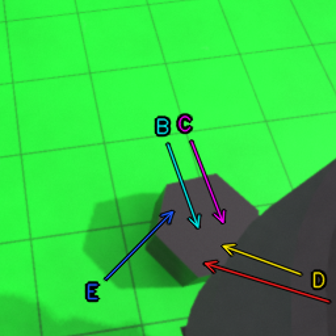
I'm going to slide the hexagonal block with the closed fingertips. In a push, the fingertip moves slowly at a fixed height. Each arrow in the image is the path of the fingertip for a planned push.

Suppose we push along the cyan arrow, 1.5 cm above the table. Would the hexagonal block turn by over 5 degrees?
No.

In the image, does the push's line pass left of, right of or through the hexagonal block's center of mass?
Through it

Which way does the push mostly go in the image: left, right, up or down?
down

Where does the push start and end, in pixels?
From [167, 144] to [197, 226]
